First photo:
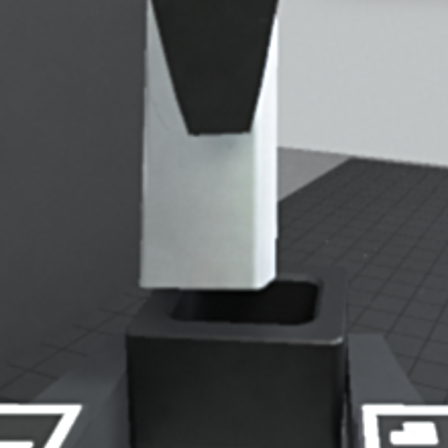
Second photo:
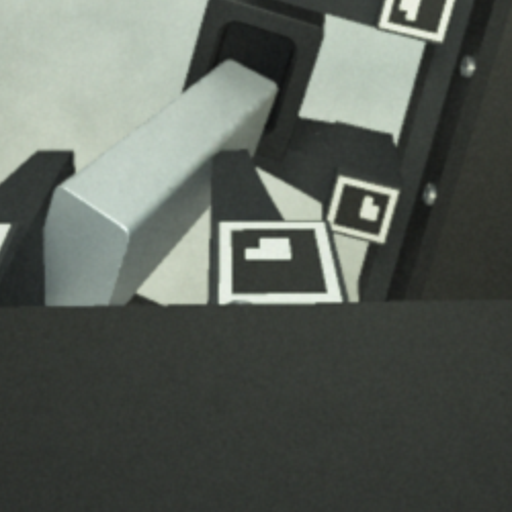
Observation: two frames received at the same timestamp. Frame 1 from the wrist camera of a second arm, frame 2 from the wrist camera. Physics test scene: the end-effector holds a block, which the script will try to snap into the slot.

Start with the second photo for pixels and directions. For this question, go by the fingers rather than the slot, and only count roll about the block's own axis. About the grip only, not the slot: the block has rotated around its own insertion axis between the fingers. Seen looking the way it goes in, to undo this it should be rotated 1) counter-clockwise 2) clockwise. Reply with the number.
1
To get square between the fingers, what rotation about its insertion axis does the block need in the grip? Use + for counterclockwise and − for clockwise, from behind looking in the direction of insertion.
18°
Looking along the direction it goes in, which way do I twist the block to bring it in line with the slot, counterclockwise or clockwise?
Twist it 3° counterclockwise.
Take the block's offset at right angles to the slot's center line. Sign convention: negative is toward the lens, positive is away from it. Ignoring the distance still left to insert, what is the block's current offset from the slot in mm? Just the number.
7.0
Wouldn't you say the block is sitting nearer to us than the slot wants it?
No
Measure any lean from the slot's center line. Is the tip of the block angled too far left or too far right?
Too far right
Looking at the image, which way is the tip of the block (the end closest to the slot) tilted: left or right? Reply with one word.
right
